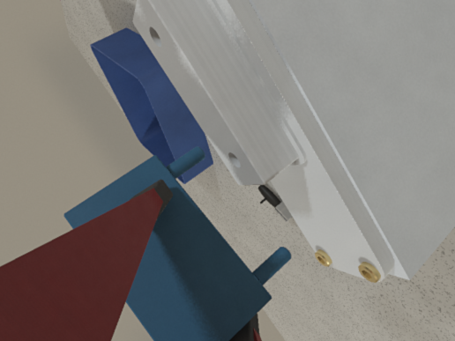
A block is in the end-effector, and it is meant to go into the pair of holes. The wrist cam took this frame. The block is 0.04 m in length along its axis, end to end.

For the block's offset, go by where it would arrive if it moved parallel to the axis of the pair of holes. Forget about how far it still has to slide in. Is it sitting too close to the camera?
No

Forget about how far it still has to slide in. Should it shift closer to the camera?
Yes

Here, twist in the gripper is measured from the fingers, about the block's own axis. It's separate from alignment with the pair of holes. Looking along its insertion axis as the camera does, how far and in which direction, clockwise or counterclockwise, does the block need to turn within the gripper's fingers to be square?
It needs to turn 23° clockwise in the fingers.

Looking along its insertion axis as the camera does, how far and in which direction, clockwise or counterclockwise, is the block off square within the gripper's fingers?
It's 23° counterclockwise off square in the fingers.

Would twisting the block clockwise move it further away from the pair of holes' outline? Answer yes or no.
No

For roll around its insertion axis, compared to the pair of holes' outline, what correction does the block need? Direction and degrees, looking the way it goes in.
Clockwise 23°

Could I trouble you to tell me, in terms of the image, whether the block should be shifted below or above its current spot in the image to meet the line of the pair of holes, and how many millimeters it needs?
Above, 30 mm

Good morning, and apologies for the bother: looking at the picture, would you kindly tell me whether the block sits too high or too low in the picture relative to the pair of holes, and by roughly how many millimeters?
Too low, by 30 mm

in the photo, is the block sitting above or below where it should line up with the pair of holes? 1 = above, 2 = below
2
